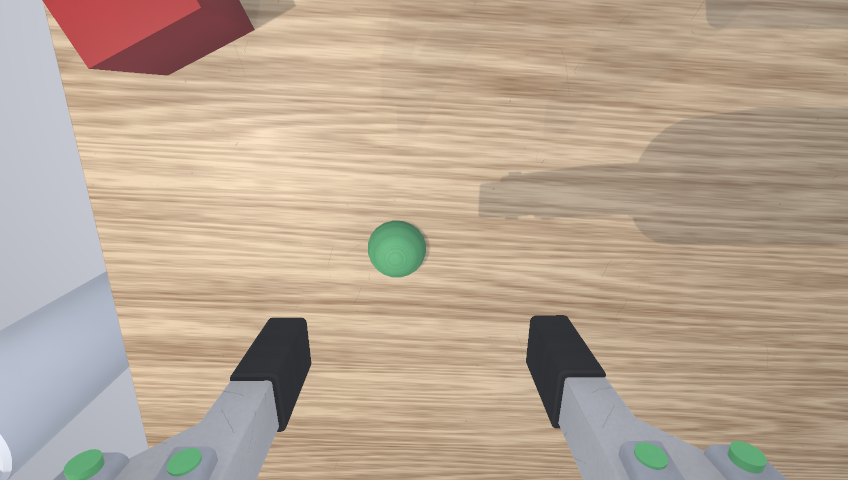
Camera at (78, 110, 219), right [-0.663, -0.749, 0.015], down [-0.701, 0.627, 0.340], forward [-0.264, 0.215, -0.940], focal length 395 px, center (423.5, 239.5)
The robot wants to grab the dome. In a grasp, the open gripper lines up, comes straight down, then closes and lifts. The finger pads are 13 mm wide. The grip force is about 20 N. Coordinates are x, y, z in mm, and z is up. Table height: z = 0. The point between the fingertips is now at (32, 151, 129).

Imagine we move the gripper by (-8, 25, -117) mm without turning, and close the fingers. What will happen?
It slips out of the fingers as they lift.

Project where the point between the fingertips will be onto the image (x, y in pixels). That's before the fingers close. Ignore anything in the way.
(394, 255)

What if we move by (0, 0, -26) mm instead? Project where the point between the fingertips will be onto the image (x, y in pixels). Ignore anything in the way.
(418, 294)

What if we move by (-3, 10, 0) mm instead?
(398, 369)

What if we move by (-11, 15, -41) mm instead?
(409, 319)

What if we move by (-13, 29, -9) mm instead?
(377, 402)

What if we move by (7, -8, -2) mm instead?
(425, 302)

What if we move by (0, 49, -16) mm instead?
(308, 398)

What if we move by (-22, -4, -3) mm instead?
(481, 375)

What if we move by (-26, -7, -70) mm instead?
(470, 278)
